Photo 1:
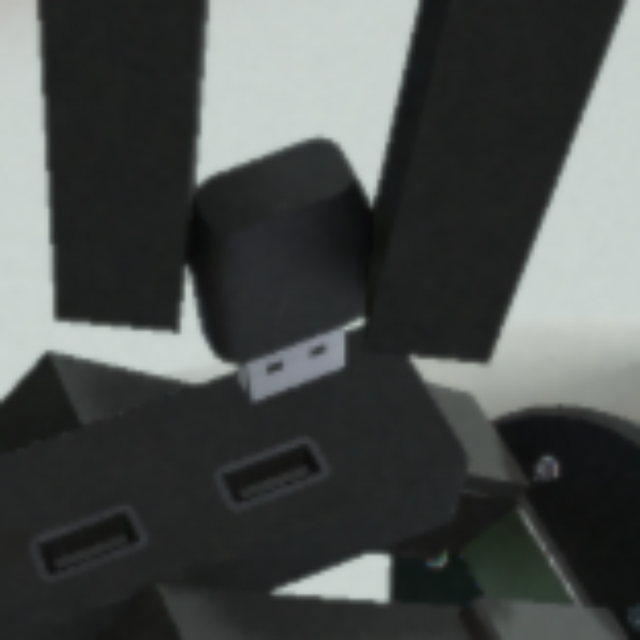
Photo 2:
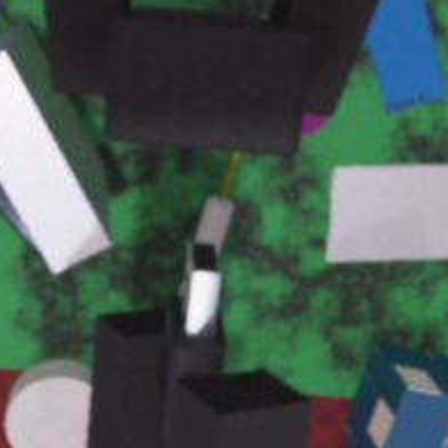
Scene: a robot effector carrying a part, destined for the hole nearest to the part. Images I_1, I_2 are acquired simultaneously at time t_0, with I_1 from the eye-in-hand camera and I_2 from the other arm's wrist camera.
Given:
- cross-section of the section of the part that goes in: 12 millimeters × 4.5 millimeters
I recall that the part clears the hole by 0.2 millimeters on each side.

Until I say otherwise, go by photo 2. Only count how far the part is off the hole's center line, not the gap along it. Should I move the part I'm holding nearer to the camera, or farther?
I should move it farther.
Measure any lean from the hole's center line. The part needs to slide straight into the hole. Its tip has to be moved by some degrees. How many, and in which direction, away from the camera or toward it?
6 degrees, away from the camera.
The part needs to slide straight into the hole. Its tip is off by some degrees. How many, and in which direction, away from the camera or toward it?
6 degrees, toward the camera.
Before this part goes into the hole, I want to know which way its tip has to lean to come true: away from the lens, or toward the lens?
Away from the lens
